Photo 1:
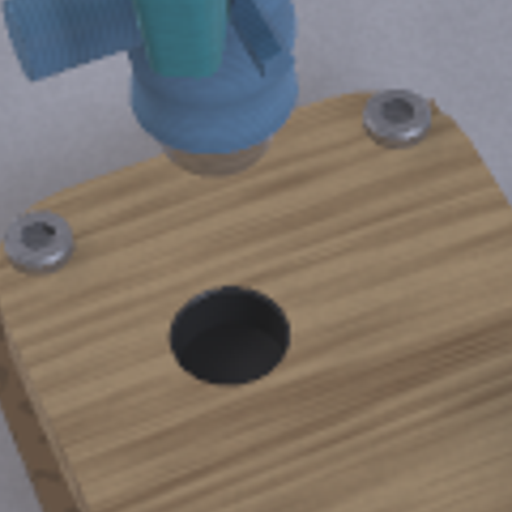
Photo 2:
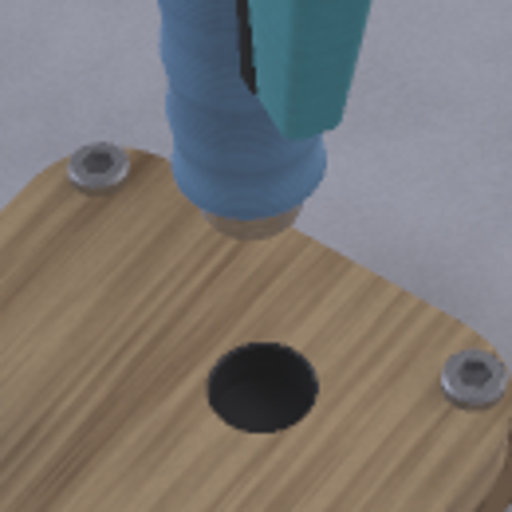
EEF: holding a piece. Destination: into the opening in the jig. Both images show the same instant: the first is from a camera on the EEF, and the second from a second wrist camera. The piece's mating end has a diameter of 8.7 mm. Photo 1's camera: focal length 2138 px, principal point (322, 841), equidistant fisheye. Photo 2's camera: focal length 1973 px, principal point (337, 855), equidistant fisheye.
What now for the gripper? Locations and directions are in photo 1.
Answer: It's lined up and straight, so push it straight in.
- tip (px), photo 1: (216, 135)
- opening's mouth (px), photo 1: (229, 335)
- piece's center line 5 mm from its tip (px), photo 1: (213, 94)
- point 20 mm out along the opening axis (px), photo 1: (220, 196)
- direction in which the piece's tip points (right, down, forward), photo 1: [0.00, 0.35, 0.94]
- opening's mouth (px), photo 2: (262, 387)
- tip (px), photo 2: (251, 202)
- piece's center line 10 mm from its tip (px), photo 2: (247, 123)
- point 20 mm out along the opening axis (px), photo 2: (254, 258)
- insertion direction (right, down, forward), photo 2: [0.00, 0.35, 0.94]
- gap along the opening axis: 27.7 mm
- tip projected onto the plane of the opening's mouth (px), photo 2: (262, 387)
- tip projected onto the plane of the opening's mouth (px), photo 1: (229, 335)
